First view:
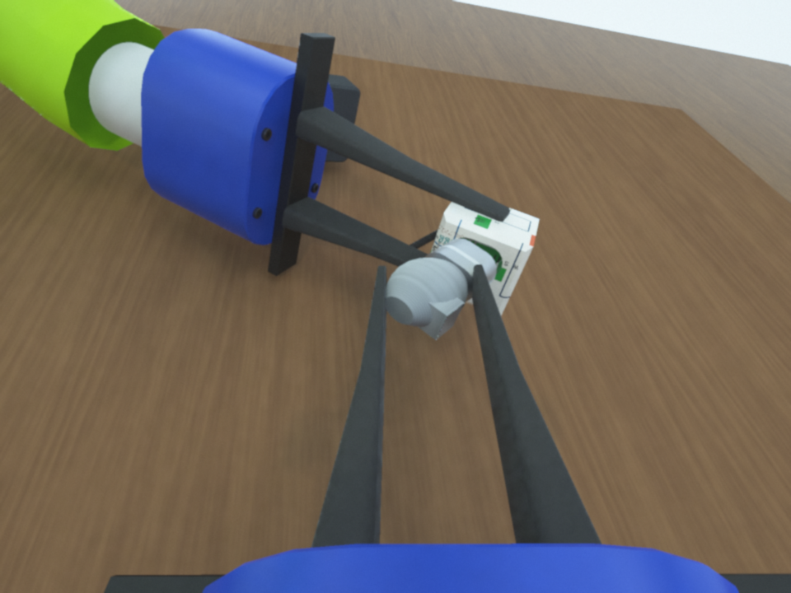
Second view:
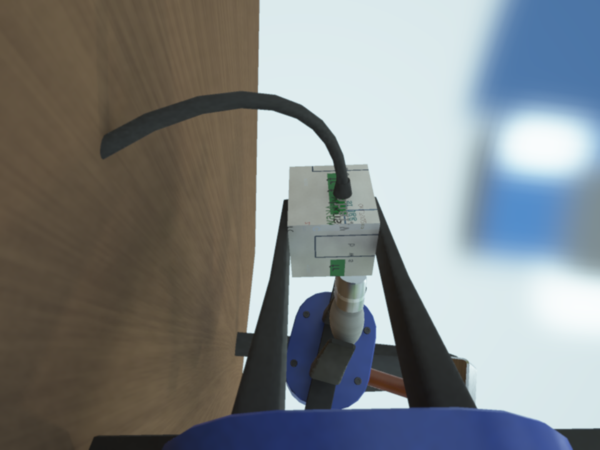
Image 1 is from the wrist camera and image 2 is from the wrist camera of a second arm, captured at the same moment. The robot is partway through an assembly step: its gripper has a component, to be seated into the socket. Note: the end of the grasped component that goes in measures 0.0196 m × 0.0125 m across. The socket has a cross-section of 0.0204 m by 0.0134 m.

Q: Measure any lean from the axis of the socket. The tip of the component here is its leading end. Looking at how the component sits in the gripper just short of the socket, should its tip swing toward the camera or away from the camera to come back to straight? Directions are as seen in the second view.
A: Its tip should swing 18° toward the camera.
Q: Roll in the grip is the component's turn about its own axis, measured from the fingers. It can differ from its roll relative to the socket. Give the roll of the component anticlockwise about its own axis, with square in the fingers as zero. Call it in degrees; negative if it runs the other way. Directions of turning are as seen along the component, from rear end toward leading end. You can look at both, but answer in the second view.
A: -21
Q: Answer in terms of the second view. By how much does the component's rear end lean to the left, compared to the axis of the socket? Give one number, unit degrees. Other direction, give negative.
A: 1
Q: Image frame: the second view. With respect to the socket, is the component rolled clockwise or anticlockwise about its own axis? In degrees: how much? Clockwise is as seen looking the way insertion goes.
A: 4° clockwise
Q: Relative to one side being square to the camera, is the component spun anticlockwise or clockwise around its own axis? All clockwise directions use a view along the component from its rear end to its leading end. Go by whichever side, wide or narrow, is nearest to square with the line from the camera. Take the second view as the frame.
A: Clockwise
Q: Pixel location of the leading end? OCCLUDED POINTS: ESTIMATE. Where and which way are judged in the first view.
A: (471, 261)
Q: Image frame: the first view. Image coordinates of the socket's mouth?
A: (474, 258)
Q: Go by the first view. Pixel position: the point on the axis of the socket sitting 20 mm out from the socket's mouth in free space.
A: (463, 282)
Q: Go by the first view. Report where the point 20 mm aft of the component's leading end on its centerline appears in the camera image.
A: (439, 282)
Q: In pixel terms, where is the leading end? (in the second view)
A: (351, 270)
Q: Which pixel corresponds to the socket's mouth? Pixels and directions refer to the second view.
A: (339, 248)
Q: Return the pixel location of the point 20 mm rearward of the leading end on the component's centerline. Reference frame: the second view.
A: (347, 306)
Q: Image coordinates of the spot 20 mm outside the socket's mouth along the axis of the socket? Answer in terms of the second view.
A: (338, 277)
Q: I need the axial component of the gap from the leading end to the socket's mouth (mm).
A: 14.8
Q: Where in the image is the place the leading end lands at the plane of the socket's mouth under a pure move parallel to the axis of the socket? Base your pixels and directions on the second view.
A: (353, 248)
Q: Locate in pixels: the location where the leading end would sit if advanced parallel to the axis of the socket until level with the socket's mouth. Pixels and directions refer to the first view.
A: (479, 244)
